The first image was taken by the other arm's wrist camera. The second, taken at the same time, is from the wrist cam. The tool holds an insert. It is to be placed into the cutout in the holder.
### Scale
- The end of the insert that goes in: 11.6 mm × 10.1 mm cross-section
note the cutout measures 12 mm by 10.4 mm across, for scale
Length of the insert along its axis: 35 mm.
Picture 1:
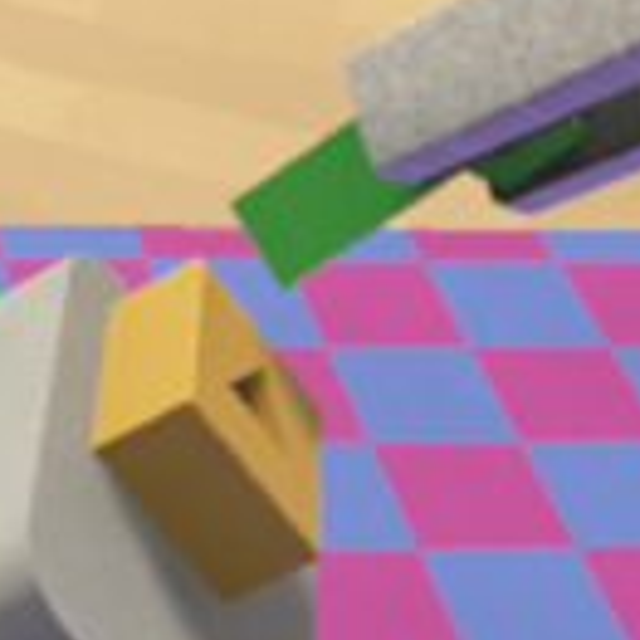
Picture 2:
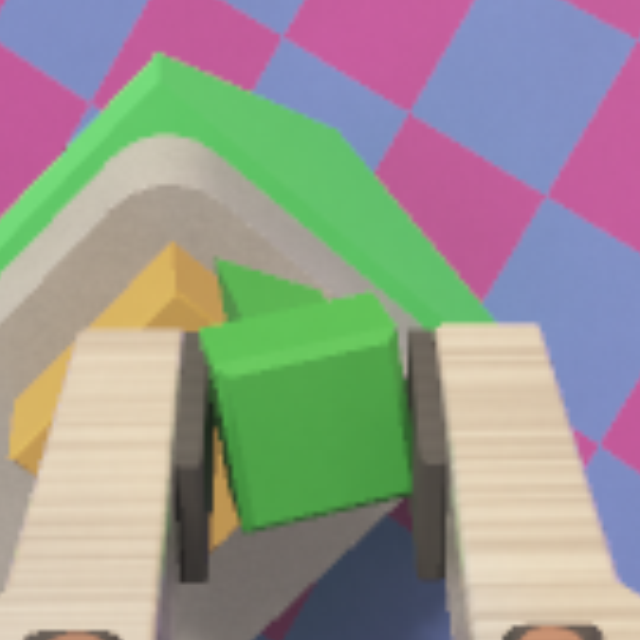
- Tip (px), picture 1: (263, 250)
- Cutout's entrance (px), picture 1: (260, 404)
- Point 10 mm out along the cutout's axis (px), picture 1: (342, 362)
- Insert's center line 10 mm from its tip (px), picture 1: (339, 198)
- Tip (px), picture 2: (256, 304)
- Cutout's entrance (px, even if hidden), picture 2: (177, 442)
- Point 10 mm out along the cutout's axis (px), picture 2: (180, 492)
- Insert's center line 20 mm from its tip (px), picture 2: (290, 373)
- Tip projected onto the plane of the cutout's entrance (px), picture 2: (253, 287)
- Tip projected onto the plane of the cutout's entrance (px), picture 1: (233, 266)
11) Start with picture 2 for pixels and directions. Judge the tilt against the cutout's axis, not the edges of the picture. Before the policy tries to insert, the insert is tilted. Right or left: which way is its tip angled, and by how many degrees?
Left, 6.1 degrees
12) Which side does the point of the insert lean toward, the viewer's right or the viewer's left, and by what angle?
The viewer's left, 6.1°
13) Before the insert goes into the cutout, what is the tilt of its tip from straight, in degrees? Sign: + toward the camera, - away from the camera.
-7.3°
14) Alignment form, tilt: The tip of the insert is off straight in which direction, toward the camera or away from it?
The tip is off straight by 7.3° away from the camera.
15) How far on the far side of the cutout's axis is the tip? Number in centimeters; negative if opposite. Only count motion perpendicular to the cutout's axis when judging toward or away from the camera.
-1.74
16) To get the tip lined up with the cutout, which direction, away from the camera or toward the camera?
Away
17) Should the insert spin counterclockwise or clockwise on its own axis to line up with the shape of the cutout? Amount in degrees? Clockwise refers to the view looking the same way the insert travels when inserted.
38.4° counterclockwise
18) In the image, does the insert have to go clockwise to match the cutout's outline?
No.
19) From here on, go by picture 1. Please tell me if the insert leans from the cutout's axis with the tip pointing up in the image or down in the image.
Down
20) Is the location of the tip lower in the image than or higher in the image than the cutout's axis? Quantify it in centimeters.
1.47 cm higher
